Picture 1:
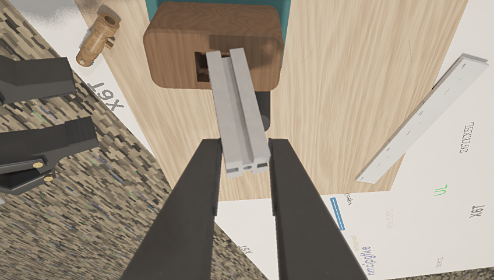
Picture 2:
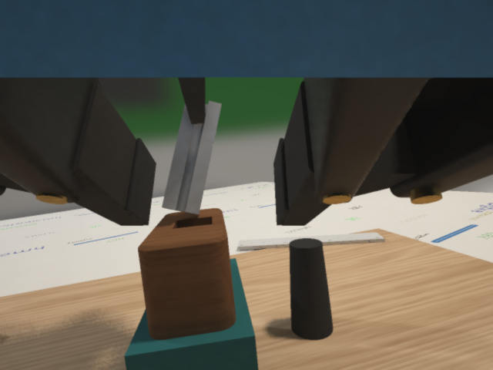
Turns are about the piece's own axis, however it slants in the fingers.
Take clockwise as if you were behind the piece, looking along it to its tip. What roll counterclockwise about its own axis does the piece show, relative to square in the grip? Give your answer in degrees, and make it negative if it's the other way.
-2
